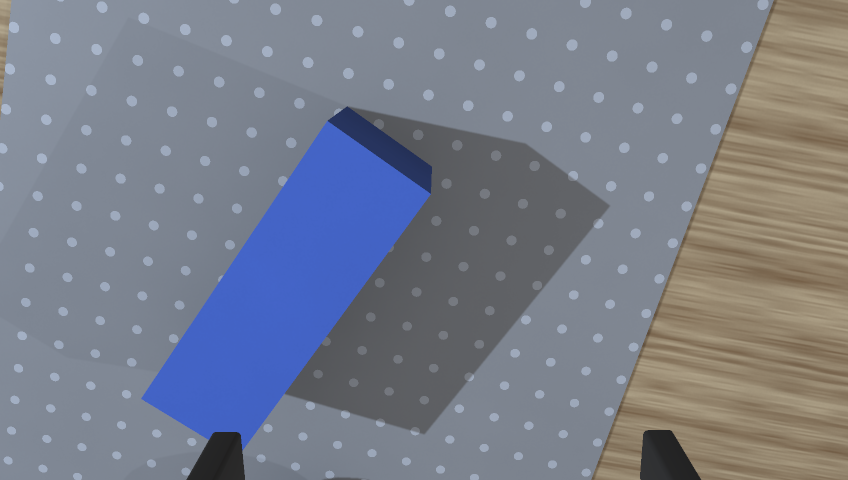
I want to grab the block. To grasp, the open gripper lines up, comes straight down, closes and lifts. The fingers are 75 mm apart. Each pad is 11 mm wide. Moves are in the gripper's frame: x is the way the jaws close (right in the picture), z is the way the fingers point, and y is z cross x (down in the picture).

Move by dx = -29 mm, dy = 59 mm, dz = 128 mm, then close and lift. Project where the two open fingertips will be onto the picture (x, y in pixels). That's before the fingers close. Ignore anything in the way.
[268, 402] and [461, 401]

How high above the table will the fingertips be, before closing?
22 mm

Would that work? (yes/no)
no

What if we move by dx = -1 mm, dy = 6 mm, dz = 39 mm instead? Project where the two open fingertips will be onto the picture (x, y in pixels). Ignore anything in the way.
[284, 385] and [590, 383]

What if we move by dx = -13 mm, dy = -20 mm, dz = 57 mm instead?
[247, 264] and [535, 261]

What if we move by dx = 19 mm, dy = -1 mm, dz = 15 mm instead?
[353, 413] and [715, 411]
